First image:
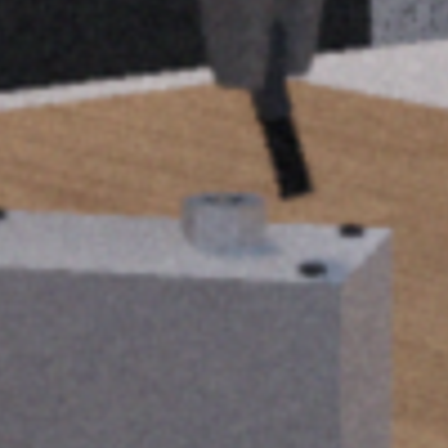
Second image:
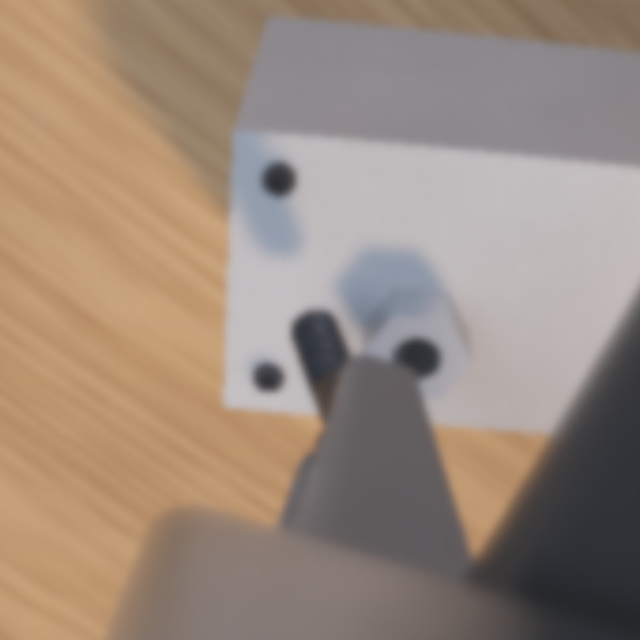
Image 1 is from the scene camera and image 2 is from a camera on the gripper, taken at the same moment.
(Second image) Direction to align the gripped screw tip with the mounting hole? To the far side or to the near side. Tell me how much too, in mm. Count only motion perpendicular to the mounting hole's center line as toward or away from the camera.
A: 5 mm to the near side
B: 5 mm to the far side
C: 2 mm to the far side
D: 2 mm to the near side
B
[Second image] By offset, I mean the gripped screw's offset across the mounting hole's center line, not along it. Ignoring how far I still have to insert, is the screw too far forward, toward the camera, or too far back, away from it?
It's too far forward.
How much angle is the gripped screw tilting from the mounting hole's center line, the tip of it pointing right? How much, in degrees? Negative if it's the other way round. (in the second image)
-16
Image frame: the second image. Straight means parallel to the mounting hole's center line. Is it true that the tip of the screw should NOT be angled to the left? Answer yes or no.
yes
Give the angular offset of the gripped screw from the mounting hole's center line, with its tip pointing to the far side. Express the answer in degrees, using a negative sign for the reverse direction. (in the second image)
-2
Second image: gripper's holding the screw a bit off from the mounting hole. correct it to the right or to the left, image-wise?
to the right
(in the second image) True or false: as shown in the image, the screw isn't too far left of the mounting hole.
False
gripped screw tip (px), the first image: (298, 196)
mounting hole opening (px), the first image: (224, 199)
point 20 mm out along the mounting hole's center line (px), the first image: (224, 69)
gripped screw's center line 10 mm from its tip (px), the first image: (280, 131)
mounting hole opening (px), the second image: (416, 358)
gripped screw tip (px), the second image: (313, 327)
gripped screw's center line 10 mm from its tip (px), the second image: (333, 379)
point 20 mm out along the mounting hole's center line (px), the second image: (417, 464)
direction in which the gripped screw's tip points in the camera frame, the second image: [-0.28, -0.54, 0.79]
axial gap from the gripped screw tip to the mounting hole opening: 2 mm
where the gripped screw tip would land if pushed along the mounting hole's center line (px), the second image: (314, 318)
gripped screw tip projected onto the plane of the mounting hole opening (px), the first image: (298, 208)
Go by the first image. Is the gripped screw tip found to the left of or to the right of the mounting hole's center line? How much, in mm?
11 mm right
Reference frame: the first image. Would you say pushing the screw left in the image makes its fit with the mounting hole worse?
No
